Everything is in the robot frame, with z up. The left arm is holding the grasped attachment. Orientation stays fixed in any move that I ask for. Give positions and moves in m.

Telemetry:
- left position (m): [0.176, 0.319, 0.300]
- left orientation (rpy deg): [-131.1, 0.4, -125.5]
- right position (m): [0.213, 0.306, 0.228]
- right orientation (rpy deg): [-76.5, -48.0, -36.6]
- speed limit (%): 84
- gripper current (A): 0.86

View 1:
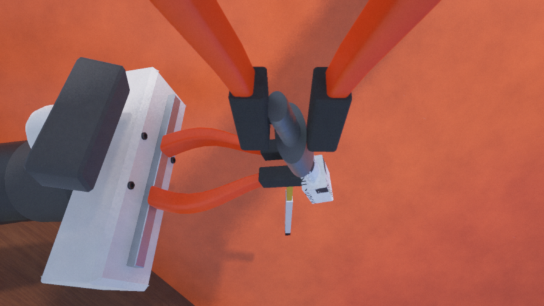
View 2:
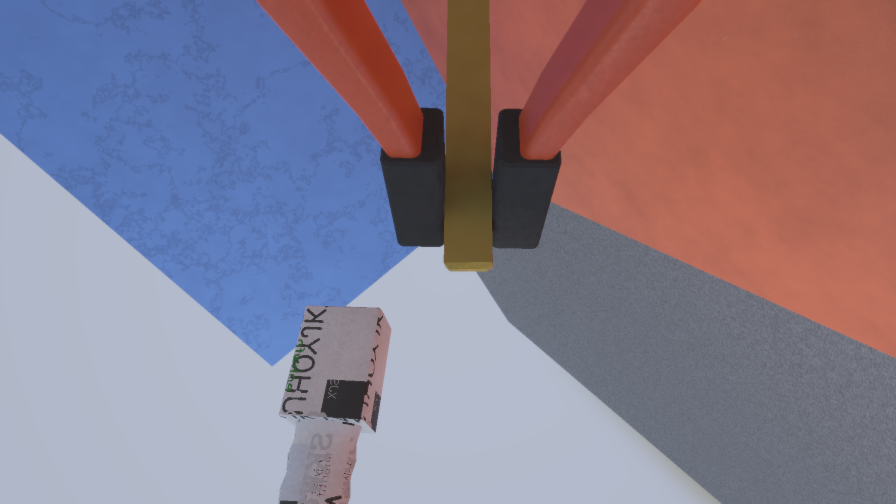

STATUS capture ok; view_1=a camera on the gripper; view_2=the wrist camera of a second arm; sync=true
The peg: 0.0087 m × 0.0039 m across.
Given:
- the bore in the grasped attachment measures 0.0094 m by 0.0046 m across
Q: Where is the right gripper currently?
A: [0.213, 0.306, 0.228]
